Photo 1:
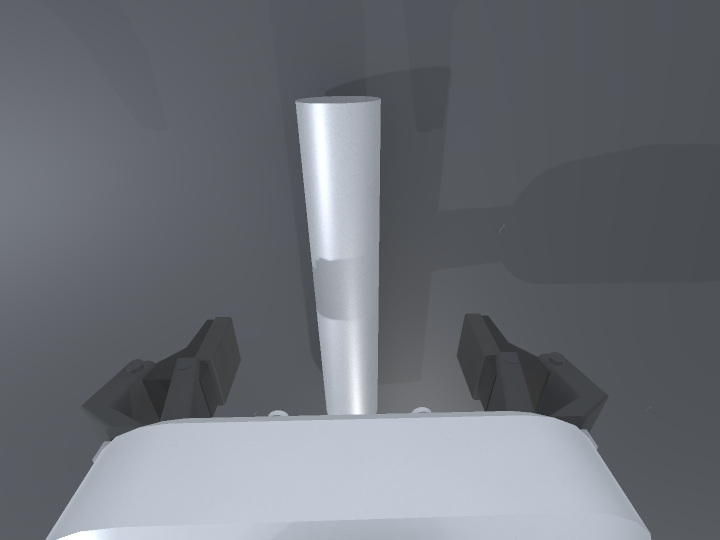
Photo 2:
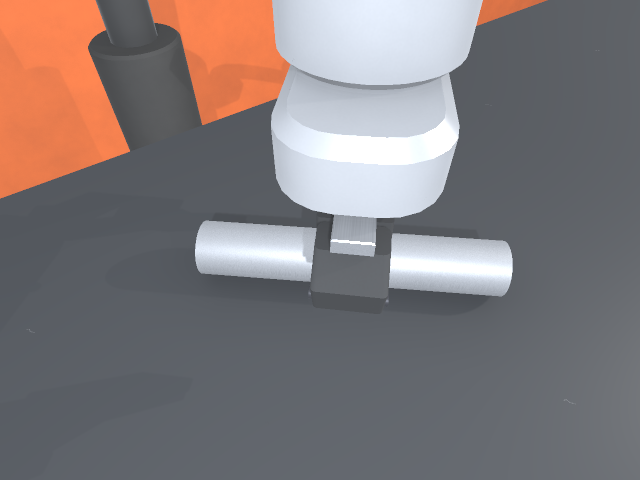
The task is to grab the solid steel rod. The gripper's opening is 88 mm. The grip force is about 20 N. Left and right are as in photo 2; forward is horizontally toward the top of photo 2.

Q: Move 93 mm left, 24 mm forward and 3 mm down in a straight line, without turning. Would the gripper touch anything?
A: No.
